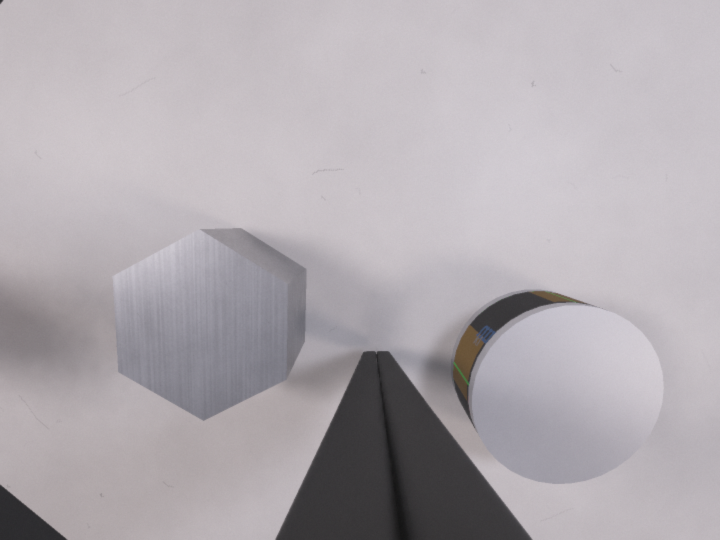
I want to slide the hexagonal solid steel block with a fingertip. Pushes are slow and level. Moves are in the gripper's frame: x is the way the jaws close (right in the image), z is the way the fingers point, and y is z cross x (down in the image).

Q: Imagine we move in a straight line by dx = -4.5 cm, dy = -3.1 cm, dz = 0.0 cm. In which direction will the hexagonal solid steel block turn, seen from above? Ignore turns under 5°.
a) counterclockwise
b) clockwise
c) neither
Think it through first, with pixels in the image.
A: The push goes from (376, 355) to (287, 298).
In the image, it goes mostly left.
The center of mass is at (224, 314). Projected to the push's height, it's at (235, 306).
The push's line passes above the center of mass.
Pushing left, above the center of mass, turns it counterclockwise.
Answer: a

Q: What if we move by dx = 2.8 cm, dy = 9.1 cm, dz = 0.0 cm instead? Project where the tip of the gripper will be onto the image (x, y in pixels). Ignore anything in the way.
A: (427, 509)

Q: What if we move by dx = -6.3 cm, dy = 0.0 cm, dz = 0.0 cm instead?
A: (255, 356)

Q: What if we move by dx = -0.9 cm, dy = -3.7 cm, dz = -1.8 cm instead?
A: (357, 294)

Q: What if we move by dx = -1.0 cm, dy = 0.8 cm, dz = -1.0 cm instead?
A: (357, 378)
